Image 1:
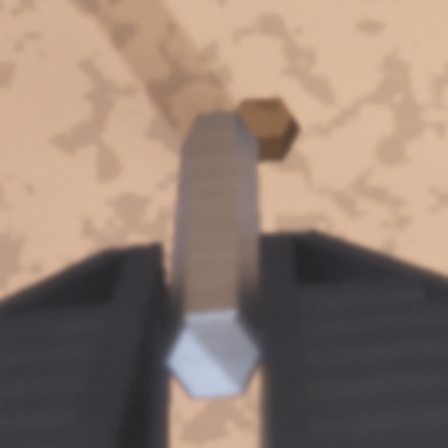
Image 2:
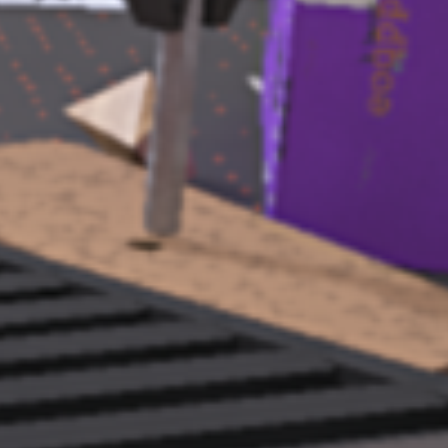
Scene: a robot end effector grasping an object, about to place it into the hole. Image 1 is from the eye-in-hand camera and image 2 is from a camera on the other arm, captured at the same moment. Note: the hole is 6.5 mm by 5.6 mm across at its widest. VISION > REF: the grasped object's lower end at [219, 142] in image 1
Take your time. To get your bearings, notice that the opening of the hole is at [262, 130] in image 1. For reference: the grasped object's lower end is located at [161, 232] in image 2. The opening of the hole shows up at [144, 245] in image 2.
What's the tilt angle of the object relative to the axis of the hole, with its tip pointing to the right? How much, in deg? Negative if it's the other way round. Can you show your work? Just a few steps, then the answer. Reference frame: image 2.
Tip at [161, 232]
30 mm back along its center line: [177, 48]
If it were straight, that would be at [177, 48]
The difference has a component of 0.0 px to the right
At about 6.5 px/mm, that's 0.0 / 6.5 = 0.0 mm
Its back end leans asin(0.0 / 30) = 0° that way
Answer: 0

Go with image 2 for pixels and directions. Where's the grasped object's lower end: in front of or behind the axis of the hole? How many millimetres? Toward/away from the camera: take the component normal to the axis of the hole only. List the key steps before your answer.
Image 2: tip at [161, 232], hole at [144, 245]
Image 1: tip at [219, 142], hole at [262, 130]
Let g be the gap along the axis, d the offset away from image 2's camera, and s the offset to the right in image 2
s ≈ 2.4 mm
In image 2 it looks 2.4 mm out along the axis: 0.95 g + 0.31 d = 2.4
In image 1 it looks -3.6 mm across the axis (right is positive): -0.7 d - 0.71 s = -3.6
Solving: g = 1.6 mm, d = 2.7 mm
Answer: Behind, 2.7 mm

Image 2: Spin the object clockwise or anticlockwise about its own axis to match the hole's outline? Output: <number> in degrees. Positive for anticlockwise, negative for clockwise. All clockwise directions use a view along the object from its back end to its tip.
-1
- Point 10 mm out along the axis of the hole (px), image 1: [264, 166]
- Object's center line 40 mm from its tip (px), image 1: [214, 330]
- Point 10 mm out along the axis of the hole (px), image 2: [150, 184]
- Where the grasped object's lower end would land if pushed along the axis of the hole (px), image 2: [160, 241]
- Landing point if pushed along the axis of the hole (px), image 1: [219, 136]
